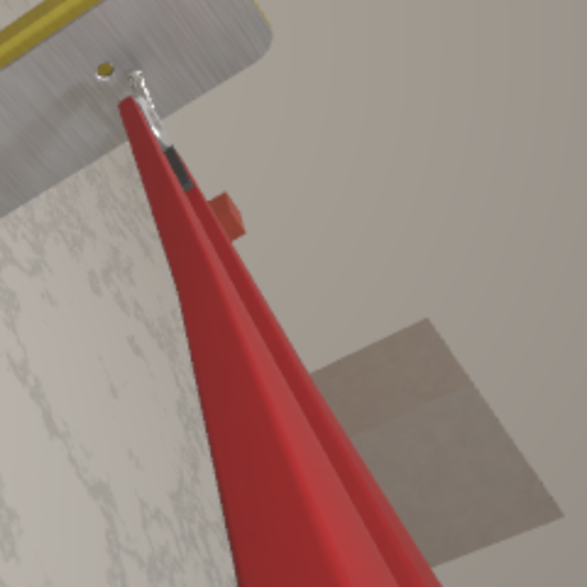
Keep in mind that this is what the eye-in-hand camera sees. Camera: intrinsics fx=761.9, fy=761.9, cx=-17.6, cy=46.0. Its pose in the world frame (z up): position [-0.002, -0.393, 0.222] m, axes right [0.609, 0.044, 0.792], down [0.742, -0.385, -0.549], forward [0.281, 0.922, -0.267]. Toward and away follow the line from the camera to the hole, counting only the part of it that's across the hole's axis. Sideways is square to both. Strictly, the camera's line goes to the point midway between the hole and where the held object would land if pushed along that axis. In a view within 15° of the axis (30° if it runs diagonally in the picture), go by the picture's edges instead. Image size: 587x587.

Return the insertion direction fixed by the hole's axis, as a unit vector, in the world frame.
[-0.15, 0.99, 0.00]

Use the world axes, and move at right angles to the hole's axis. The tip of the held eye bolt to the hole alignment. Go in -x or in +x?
-x

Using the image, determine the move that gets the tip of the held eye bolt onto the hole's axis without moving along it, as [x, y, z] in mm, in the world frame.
[-4.5, -0.7, -5.9]

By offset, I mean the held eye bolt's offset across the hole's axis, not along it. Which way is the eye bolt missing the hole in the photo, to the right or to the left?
It's missing it to the right.

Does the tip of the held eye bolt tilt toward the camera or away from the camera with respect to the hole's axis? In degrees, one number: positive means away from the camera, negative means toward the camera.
0

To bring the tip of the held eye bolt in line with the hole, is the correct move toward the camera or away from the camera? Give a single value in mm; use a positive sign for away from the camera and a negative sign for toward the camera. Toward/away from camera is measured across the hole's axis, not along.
-2.9

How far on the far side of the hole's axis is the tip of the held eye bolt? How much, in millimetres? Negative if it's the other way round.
2.9

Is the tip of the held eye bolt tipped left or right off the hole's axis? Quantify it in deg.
Right, 2°

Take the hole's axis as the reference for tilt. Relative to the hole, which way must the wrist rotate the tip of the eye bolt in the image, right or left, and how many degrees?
Left, 2 degrees

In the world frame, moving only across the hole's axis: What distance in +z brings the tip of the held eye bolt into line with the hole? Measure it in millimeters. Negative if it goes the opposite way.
-5.9

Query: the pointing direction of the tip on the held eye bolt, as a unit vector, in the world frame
[-0.14, 0.99, 0.04]

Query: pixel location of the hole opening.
(105, 71)

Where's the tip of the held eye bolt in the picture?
(135, 76)

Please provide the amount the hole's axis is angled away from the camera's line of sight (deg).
33°

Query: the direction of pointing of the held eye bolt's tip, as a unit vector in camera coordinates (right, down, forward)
[-0.01, -0.51, 0.86]

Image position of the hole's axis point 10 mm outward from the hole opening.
(112, 91)

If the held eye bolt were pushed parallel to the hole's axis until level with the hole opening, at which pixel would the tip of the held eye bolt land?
(133, 70)
